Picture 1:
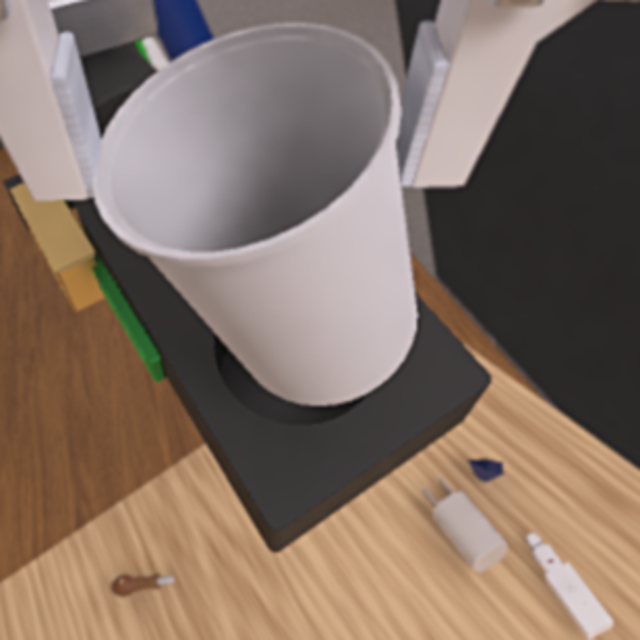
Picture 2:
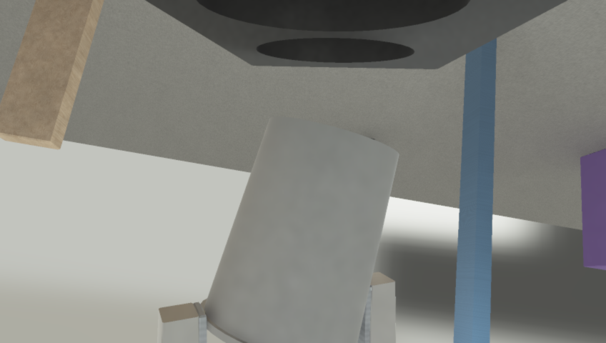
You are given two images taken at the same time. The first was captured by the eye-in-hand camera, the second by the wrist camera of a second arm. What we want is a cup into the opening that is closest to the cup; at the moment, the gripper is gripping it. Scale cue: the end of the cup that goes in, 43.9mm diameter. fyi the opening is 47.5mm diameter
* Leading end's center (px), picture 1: (324,318)
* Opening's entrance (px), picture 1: (297,343)
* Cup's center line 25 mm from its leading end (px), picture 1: (297,261)
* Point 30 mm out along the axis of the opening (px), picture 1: (303,287)
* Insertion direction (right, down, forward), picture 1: [0.02, 0.58, 0.81]
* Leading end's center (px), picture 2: (333,138)
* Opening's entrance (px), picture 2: (334,52)
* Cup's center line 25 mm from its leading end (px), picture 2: (312,211)
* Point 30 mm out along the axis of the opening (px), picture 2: (330,150)
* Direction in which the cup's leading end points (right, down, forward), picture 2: [0.28, -0.96, 0.05]
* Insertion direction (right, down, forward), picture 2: [0.03, -0.99, -0.12]
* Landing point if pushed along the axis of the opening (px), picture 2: (336,56)
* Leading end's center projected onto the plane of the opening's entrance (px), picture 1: (316,365)
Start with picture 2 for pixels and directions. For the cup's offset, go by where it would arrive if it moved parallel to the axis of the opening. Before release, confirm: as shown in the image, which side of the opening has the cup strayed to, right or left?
Right
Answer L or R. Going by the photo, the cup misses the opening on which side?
R
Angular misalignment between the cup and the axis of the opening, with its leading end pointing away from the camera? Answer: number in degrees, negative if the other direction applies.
+11
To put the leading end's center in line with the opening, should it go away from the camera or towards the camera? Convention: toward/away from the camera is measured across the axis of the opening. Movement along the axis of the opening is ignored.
Towards
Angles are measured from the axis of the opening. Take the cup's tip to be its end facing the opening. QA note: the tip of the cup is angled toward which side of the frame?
Right
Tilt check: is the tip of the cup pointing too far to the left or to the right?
right
